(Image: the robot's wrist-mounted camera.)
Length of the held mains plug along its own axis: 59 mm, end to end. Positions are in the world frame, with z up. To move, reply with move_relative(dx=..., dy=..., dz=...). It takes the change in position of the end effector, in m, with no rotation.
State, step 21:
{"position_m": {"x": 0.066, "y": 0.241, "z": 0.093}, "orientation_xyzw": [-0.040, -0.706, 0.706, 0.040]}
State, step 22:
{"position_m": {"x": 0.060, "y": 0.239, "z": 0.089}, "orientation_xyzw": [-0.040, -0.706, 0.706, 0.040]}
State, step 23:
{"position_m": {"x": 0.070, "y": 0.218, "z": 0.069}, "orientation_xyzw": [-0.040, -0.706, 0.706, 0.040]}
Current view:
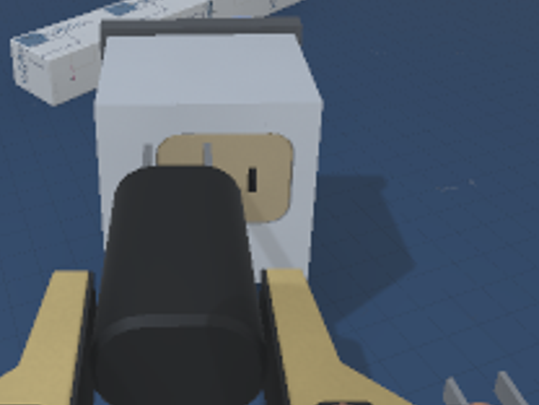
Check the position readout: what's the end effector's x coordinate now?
0.070
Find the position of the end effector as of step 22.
{"x": 0.060, "y": 0.239, "z": 0.089}
